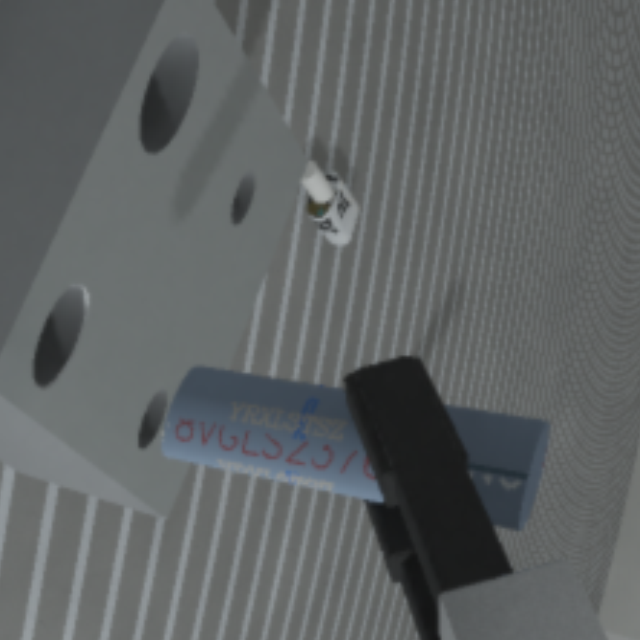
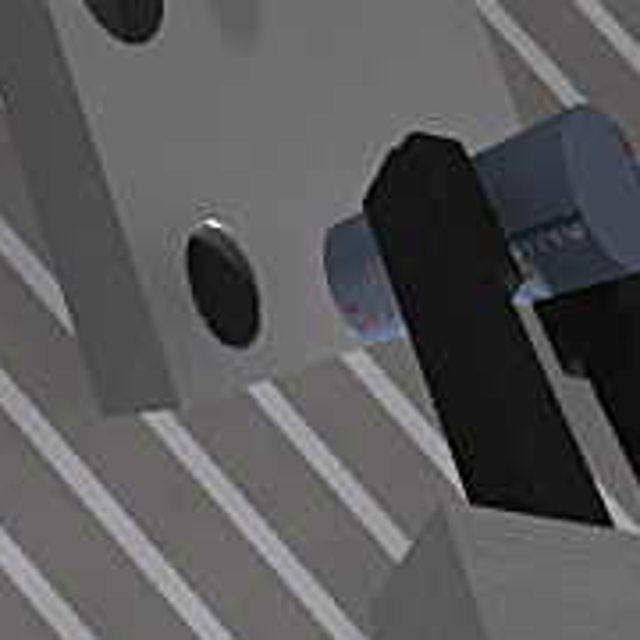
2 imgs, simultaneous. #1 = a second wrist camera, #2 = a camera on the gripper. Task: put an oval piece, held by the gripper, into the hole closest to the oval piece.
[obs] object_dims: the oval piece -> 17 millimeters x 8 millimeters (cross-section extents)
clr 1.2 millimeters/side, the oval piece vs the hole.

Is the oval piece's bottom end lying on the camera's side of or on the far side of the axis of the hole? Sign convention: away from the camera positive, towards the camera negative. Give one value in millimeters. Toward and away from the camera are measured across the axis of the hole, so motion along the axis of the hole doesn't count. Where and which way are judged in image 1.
7
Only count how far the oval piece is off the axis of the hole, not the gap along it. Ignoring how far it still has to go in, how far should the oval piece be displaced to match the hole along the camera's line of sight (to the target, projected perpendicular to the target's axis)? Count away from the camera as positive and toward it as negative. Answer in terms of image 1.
-7 mm
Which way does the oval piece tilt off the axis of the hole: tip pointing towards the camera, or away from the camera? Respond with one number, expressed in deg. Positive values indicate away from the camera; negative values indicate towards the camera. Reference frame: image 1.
1
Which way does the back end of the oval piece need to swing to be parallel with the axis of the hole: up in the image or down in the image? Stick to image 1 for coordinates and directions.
down
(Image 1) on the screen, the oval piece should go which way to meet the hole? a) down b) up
b
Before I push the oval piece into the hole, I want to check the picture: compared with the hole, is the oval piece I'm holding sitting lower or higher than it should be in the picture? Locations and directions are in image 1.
lower
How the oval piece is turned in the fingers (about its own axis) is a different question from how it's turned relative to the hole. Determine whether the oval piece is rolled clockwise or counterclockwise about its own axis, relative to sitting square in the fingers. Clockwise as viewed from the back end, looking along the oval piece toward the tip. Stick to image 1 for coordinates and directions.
counterclockwise
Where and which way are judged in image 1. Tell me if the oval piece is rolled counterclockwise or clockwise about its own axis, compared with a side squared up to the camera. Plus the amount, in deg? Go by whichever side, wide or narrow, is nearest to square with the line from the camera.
clockwise, 21 deg
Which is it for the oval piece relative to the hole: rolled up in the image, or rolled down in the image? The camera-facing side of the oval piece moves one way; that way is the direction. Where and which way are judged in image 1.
up
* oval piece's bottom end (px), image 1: (182, 410)
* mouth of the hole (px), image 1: (61, 336)
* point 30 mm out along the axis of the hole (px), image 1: (207, 367)
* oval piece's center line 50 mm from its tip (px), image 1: (465, 462)
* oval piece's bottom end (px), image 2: (356, 282)
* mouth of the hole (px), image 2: (224, 285)
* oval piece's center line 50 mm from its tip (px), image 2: (549, 208)
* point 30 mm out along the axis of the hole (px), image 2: (305, 257)
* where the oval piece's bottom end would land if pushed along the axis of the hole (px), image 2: (287, 301)
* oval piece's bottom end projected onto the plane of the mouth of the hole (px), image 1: (74, 383)
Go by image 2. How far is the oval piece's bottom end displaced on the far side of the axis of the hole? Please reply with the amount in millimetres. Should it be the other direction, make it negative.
9
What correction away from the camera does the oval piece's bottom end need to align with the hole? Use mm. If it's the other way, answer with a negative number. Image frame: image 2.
-9
